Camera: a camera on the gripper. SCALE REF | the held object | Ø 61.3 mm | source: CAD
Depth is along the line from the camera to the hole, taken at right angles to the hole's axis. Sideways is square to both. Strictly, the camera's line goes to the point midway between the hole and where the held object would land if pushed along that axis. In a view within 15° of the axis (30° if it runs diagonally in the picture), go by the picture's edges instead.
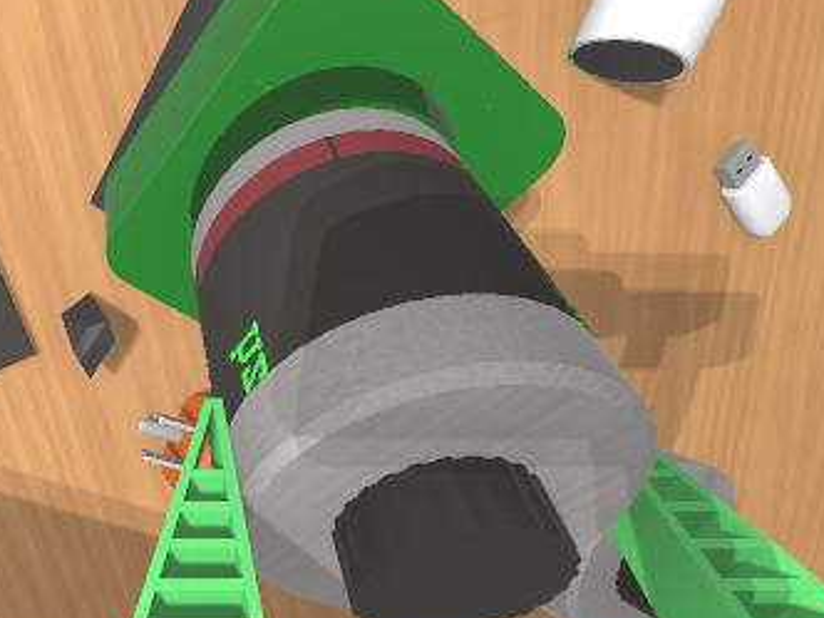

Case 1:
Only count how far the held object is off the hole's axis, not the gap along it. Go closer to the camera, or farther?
Closer.
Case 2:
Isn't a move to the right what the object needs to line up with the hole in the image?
Yes
